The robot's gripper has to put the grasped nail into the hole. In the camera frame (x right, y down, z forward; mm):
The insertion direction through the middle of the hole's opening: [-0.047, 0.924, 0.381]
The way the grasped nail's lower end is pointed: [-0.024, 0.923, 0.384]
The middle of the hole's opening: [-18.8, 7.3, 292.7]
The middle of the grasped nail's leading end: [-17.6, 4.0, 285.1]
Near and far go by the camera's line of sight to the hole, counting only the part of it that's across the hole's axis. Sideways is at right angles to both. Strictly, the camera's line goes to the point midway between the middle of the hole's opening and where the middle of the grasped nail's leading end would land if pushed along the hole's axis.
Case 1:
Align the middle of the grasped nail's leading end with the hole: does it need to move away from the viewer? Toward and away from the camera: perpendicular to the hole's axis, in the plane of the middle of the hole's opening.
yes
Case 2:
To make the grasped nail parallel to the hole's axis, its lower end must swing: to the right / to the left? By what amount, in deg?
left, 1.3 degrees
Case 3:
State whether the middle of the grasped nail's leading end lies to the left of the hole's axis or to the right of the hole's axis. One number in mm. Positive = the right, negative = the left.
0.6
